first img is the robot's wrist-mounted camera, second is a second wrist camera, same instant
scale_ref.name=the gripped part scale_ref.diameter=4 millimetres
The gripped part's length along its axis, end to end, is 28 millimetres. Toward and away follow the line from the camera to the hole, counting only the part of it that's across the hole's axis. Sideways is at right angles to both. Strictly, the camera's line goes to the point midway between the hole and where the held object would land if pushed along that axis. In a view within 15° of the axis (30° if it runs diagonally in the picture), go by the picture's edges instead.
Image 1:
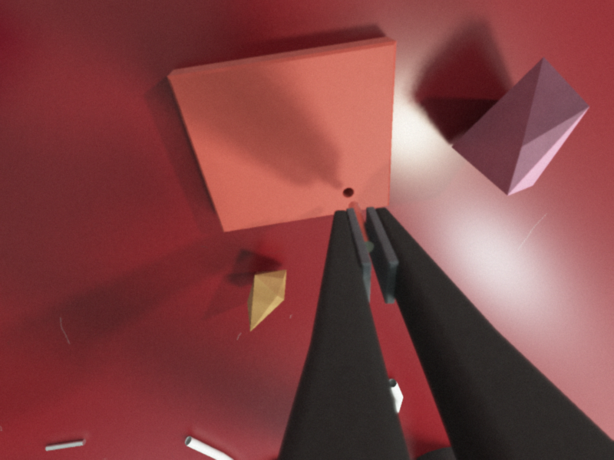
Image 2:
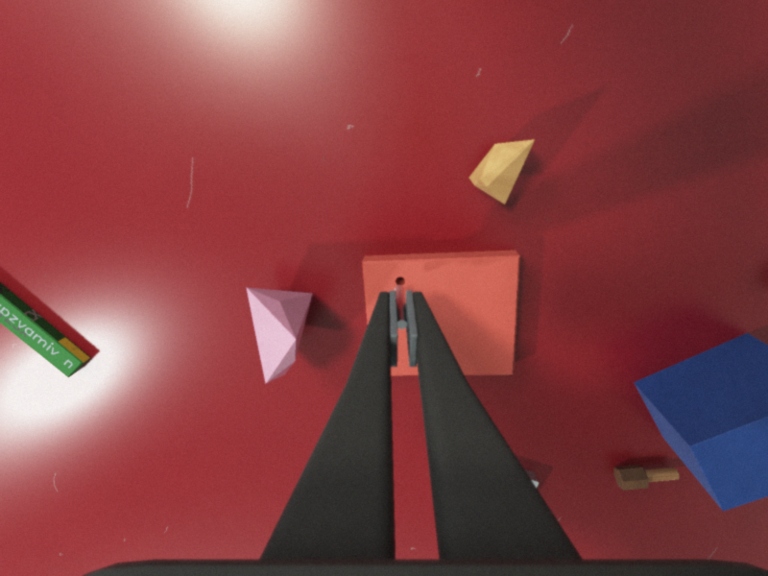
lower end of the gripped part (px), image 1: [353, 206]
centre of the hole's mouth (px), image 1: [348, 192]
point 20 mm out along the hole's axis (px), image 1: [360, 222]
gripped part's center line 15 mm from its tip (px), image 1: [360, 226]
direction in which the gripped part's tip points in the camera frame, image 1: [-0.01, -0.50, 0.87]
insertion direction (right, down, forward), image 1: [-0.10, -0.61, 0.79]
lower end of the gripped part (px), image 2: [399, 289]
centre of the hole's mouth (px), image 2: [400, 281]
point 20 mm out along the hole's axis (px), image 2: [398, 297]
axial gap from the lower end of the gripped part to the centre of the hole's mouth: 10 mm
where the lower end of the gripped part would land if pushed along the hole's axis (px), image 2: [400, 281]
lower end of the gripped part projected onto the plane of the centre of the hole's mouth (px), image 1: [348, 192]
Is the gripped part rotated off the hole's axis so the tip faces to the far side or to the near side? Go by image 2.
near side
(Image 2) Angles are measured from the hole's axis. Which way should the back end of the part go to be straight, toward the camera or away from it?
Toward the camera, by 7°.
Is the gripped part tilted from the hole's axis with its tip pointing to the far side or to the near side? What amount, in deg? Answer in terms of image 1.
9 degrees to the far side
